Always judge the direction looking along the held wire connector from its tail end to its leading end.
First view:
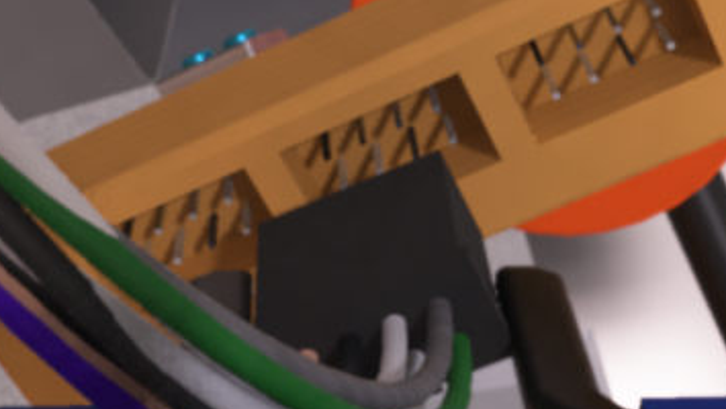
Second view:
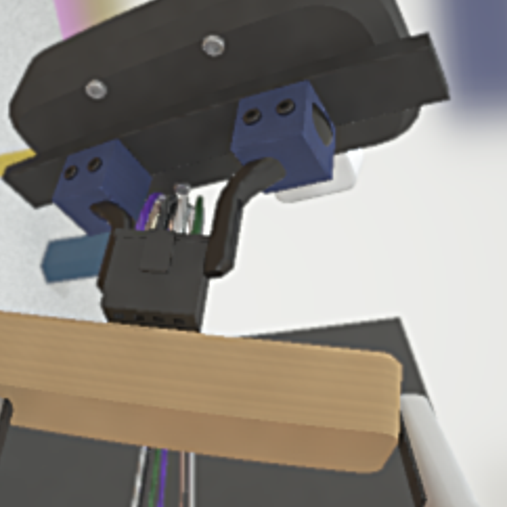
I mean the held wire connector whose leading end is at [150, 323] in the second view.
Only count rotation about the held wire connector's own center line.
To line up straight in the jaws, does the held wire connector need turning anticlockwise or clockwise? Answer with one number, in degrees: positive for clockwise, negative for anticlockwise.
+25
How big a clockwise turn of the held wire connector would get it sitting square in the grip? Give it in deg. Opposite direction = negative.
+25
